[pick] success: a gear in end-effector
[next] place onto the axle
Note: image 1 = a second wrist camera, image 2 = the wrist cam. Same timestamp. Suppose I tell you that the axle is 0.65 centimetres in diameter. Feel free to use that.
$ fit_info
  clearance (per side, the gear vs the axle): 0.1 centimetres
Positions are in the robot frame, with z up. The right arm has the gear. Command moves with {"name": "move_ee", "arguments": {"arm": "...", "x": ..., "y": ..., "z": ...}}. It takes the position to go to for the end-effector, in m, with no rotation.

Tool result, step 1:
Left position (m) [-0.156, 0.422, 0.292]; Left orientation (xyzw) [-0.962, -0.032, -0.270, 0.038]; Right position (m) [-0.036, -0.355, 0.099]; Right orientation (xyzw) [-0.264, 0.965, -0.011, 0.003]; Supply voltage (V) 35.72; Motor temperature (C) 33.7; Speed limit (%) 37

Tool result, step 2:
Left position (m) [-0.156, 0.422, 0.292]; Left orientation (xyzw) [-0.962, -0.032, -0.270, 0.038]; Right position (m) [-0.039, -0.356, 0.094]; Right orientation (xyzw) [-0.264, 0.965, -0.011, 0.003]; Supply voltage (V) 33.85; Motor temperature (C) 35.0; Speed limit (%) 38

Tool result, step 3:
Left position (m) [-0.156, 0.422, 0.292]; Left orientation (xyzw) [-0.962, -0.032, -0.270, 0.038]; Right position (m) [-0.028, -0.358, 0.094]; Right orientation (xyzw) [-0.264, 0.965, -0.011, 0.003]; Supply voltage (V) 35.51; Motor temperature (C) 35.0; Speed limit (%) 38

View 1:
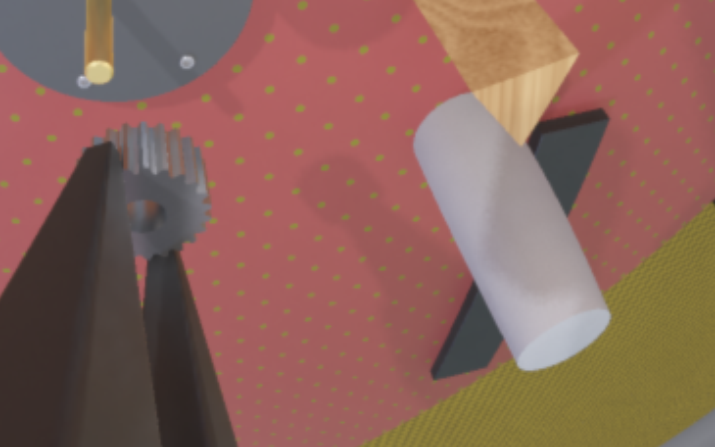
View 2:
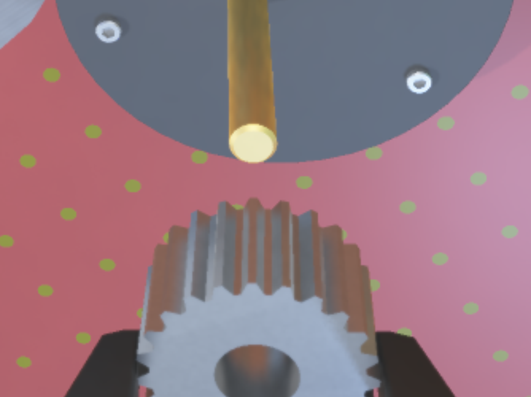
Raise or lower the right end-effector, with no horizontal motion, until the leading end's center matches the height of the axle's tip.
{"name": "move_ee", "arguments": {"arm": "right", "x": -0.028, "y": -0.358, "z": 0.060}}

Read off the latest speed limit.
38%

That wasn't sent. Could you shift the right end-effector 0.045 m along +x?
{"name": "move_ee", "arguments": {"arm": "right", "x": 0.017, "y": -0.358, "z": 0.094}}
